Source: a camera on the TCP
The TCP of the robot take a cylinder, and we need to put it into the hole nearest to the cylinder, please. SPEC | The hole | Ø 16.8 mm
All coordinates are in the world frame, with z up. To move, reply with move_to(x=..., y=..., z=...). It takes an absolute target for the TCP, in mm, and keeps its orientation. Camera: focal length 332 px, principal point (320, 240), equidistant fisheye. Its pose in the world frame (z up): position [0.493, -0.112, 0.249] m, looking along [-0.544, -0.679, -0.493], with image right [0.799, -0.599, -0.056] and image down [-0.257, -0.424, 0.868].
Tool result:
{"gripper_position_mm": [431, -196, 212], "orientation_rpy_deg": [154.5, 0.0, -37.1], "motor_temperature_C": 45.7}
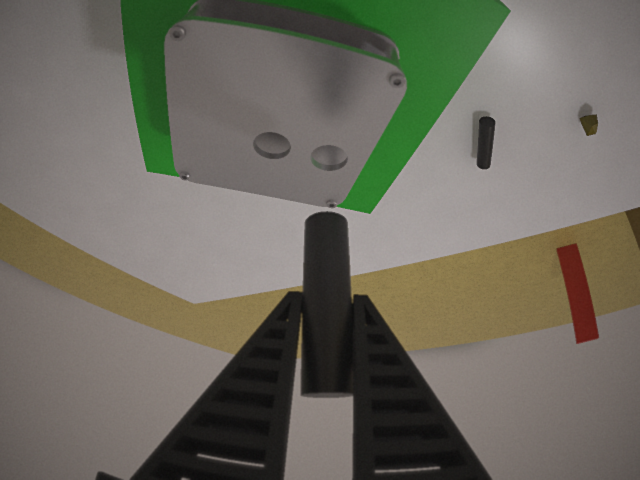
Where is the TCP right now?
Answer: [431, -196, 212]

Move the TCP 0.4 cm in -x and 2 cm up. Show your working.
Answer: Now at [431, -196, 212]
Move by [-4, 0, 20]
x: 431 - 4 = 427
y: -196 + 0 = -196
z: 212 + 20 = 232
So: move_to(x=427, y=-196, z=232)

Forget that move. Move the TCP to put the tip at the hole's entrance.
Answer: move_to(x=428, y=-199, z=175)
